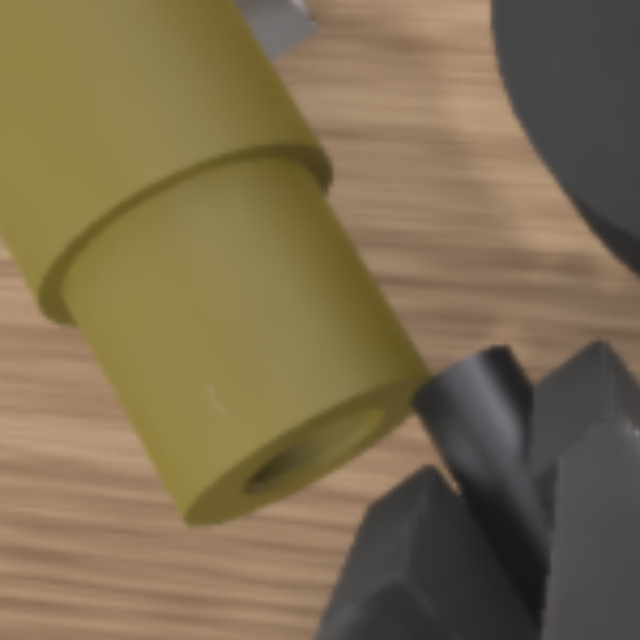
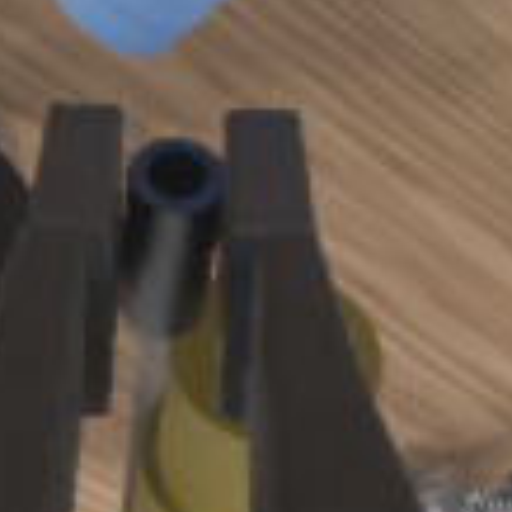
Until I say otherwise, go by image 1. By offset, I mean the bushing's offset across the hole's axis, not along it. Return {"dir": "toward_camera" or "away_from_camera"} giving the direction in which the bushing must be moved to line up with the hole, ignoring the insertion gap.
{"dir": "toward_camera"}
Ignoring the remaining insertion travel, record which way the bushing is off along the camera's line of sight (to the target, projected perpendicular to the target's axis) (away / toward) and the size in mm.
Away, 1.9 mm
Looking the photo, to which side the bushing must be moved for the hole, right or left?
Left
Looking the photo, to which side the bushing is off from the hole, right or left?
Right
